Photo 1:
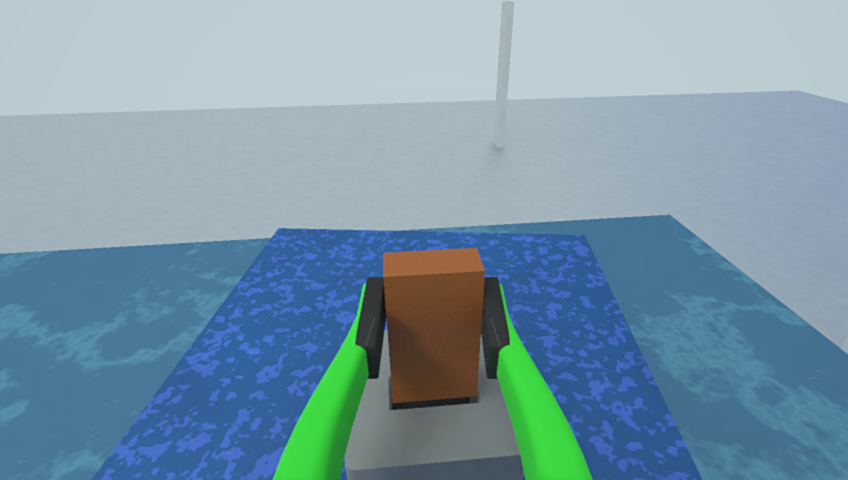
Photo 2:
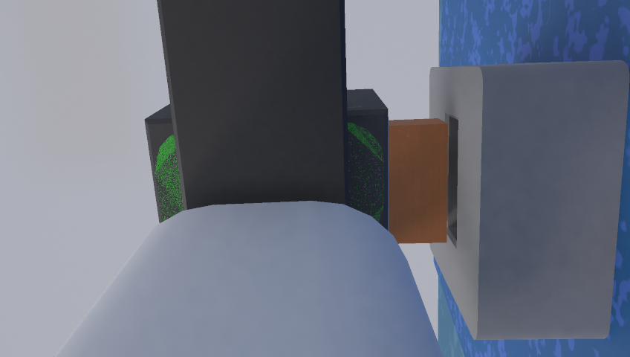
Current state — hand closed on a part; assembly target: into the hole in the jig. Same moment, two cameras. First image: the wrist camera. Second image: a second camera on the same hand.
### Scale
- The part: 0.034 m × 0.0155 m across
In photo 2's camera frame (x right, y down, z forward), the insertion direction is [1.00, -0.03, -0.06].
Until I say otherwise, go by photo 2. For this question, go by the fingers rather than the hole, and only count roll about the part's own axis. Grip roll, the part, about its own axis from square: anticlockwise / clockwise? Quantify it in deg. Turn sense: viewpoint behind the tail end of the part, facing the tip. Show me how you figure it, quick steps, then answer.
Across its tip, its midline runs from x=441, y=234 to x=442, y=120
Square in the fingers, that would run from x=440, y=232 to x=443, y=121
So it's rolled about 6° anticlockwise
Final answer: Anticlockwise, 6°
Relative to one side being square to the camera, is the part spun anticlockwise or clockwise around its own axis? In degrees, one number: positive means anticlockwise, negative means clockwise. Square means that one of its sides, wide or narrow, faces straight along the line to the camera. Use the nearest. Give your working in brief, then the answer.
Across its tip, its midline runs from x=441, y=234 to x=442, y=120
Square to the camera, that would run from x=444, y=236 to x=440, y=120
So it's rolled about 12° clockwise
Final answer: -12
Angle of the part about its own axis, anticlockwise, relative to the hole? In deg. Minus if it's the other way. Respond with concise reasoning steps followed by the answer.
Across its tip, its midline runs from x=441, y=234 to x=442, y=120
Matched to the hole, that would run from x=441, y=234 to x=442, y=120
So it's rolled about 0°
Final answer: 0
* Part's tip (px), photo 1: x=433, y=384
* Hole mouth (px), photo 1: x=433, y=388
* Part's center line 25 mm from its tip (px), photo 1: x=432, y=338
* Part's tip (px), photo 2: x=442, y=178
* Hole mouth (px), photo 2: x=450, y=178
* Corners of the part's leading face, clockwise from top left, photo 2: x=438, y=118, x=447, y=123, x=446, y=242, x=437, y=226
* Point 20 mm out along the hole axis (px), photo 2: x=382, y=180
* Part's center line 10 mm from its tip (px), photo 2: x=407, y=179
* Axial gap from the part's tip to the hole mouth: 2.4 mm
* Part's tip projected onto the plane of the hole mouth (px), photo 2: x=450, y=178
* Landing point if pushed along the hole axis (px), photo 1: x=433, y=388
